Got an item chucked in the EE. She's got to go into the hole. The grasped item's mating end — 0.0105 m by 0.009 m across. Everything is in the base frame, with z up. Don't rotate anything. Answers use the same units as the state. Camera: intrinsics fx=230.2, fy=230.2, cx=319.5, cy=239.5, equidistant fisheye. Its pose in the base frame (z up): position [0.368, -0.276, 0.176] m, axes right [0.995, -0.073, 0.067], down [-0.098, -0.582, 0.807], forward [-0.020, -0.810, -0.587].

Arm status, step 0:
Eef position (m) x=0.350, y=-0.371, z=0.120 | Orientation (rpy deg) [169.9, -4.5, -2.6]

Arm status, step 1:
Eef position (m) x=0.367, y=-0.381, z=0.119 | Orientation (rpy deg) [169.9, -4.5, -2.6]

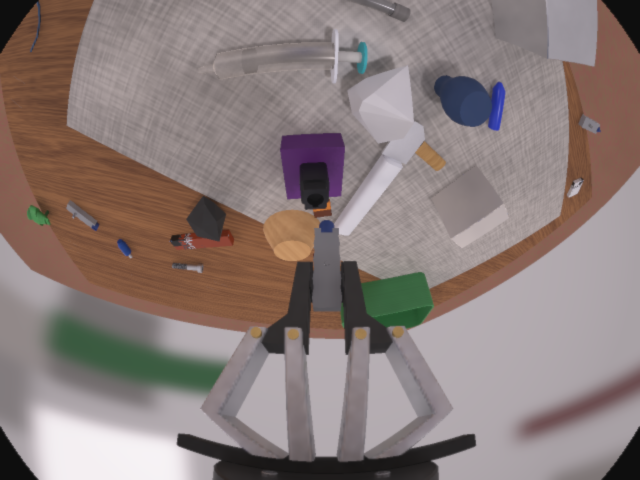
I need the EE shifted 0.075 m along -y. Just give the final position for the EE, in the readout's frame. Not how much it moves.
x=0.367, y=-0.456, z=0.119
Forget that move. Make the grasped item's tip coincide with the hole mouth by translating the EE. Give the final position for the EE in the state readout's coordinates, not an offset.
x=0.362, y=-0.373, z=0.105
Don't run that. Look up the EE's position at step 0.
x=0.350, y=-0.371, z=0.120
